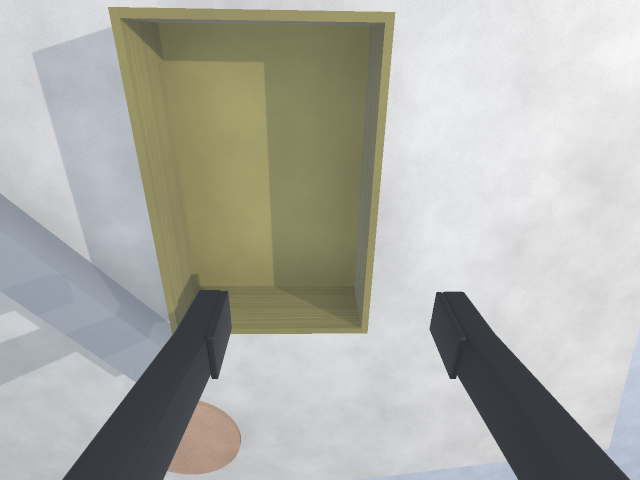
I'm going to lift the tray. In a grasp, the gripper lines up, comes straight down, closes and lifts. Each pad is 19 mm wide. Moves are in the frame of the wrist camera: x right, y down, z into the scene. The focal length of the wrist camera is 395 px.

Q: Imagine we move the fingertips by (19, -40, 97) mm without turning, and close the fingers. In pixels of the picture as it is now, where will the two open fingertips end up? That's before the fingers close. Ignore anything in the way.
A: (294, 221) and (419, 222)

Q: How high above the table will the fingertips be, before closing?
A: 9 mm

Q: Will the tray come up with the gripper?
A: Yes
